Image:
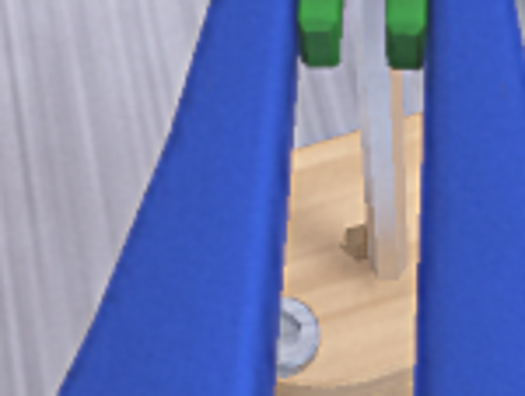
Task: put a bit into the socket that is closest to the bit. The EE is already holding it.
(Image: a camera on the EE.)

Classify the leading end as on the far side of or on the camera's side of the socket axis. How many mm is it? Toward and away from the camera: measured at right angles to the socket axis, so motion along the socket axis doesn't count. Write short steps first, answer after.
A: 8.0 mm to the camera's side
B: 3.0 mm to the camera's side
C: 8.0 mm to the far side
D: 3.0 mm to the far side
Leading end at [388, 265], socket at [361, 242]
Gap along the axis ≈ 2.1 mm
Pushed straight in, it lands at [387, 276]
Its miss has a component of 32.3 px towards the camera
Scale that way ≈ 10.61 px/mm
Offset = 32.3 / 10.61 = 3.0 mm
So: B
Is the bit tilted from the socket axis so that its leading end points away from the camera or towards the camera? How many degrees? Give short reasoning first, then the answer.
Leading end at [388, 265]
30 mm back along its center line: [380, 98]
If it were straight, that would be at [405, 73]
The difference has a component of 26.1 px towards the camera
At about 11.58 px/mm, that's 26.1 / 11.58 = 2.3 mm
Its rear end leans asin(2.3 / 30) = 4° that way, so its leading end points away from the camera
So: away, 4 degrees
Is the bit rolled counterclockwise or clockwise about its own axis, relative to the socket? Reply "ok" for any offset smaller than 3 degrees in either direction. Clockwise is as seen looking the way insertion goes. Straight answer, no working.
clockwise
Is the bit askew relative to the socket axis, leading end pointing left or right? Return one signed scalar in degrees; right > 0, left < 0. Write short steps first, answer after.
Leading end at [388, 265]
30 mm back along its center line: [380, 98]
If it were straight, that would be at [405, 73]
The difference has a component of 22.8 px left
At about 13.45 px/mm, that's 22.8 / 13.45 = 1.7 mm
Its rear end leans asin(1.7 / 30) = 3° that way, so its leading end points right
So: +3
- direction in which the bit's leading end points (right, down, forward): [0.03, 0.62, 0.79]
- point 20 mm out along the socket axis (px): [369, 120]
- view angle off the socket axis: 28 degrees
